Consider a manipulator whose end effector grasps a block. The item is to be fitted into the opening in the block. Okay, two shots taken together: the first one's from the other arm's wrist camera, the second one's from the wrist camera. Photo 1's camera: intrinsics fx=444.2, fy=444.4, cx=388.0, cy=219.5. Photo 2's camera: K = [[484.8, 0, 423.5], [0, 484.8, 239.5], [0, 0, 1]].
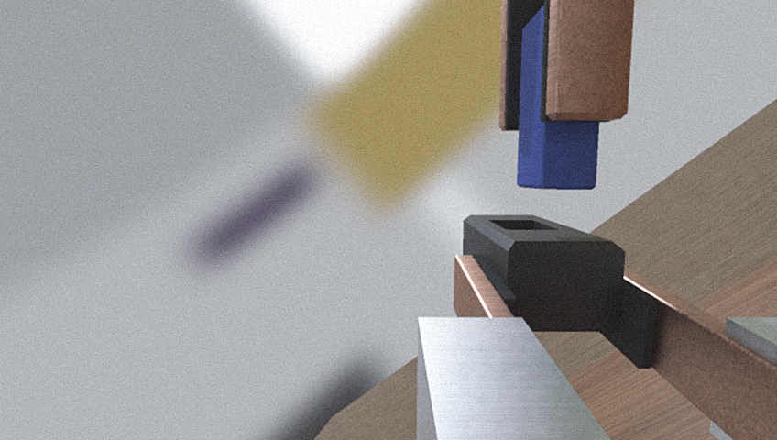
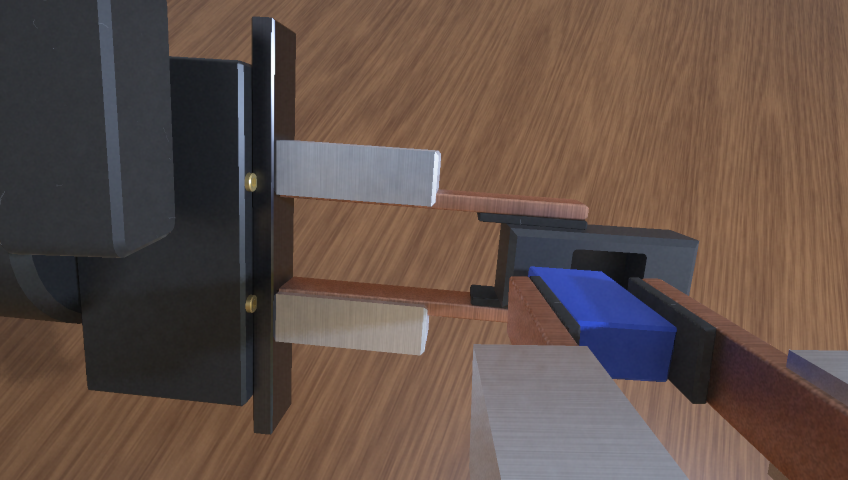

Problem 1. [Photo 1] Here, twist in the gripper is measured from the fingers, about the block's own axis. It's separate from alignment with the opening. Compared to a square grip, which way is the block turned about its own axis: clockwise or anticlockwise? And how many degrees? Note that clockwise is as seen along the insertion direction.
4 deg clockwise
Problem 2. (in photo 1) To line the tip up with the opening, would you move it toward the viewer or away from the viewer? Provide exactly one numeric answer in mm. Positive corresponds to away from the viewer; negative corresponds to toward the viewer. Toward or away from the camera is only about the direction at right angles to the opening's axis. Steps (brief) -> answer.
Photo 1: tip at (552, 188), opening at (520, 224)
Photo 2: tip at (562, 288), opening at (607, 273)
Let g be the gap along the axis, d the offset away from photo 1's camera, and s the offset to the right in photo 1
s ≈ 6.4 mm
In photo 1 it looks 7.6 mm out along the axis: 0.99 g + 0.12 d = 7.6
In photo 2 it looks -5.5 mm out along the axis: 0.43 g + 0.88 d + 0.21 s = -5.5
Solving: g = 9.2 mm, d = -12.3 mm
Answer: +12.3
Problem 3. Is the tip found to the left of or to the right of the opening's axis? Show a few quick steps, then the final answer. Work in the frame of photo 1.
Tip at (552, 188), opening at (520, 224)
Gap along the axis ≈ 9.2 mm
Pushed straight in, it lands at (550, 232)
Its miss has a component of 30.1 px to the right
Scale that way ≈ 4.72 px/mm
Offset = 30.1 / 4.72 = 6.4 mm
Answer: Right
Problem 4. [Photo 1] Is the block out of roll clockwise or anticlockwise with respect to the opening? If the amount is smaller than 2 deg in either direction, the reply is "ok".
ok
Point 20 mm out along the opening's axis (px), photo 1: (523, 139)
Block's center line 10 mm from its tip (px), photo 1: (554, 139)
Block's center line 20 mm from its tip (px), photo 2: (592, 320)
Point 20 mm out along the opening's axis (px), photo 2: (641, 298)
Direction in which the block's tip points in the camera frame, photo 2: [-0.02, -0.22, 0.98]
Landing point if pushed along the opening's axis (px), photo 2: (552, 277)
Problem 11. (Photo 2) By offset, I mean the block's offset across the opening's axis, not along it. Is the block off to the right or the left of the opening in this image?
The left
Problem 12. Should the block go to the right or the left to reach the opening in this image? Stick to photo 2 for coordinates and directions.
The right
